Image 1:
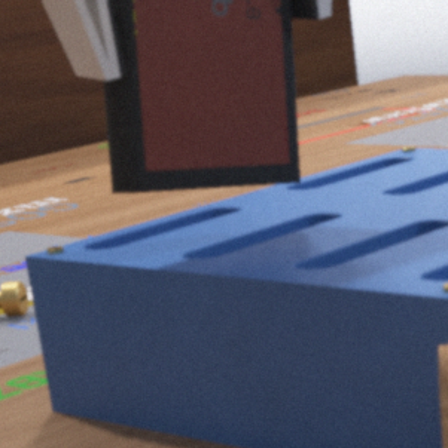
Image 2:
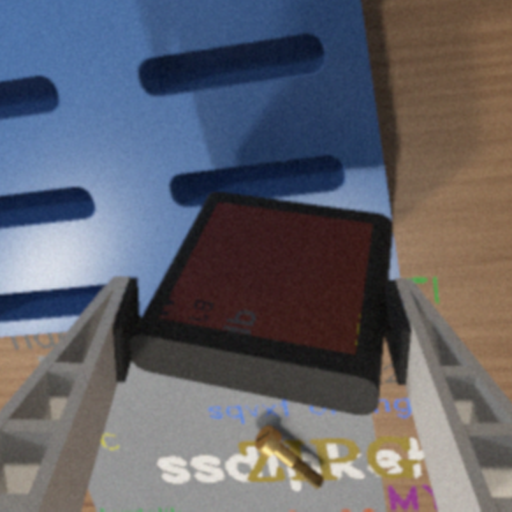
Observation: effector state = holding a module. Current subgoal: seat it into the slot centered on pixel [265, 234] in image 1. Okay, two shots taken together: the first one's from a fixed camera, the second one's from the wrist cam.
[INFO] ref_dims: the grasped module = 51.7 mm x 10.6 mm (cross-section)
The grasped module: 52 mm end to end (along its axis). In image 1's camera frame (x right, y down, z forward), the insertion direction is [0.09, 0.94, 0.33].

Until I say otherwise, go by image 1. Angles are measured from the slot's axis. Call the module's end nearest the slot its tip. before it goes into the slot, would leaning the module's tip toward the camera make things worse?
yes
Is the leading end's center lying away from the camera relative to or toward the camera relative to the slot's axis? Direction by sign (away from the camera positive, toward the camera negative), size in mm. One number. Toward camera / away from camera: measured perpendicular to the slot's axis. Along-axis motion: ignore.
-5.4
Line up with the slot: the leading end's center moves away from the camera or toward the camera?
away
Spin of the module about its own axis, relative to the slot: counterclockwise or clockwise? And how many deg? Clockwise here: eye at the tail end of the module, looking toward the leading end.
clockwise, 11.3°
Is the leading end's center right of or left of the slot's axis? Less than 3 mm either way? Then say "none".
left
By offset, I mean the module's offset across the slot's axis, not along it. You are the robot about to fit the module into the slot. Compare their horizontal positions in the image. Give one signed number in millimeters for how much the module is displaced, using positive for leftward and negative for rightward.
+12.1 mm
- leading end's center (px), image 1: [209, 188]
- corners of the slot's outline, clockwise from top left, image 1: [174, 256], [316, 212], [348, 214], [207, 259]
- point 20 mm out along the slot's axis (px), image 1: [255, 155]
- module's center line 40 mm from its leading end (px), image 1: [198, 19]
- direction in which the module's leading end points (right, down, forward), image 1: [0.04, 0.98, 0.19]
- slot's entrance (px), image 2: [255, 182]
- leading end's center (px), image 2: [296, 217]
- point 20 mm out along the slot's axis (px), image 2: [246, 220]
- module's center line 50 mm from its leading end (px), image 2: [249, 368]
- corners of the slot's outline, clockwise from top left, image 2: [166, 175], [341, 154], [346, 189], [175, 208]
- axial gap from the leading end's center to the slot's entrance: 14.1 mm
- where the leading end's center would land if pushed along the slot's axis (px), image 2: [299, 191]
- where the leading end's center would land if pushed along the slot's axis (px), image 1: [217, 244]
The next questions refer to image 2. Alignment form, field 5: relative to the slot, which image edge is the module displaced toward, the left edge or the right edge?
Right edge
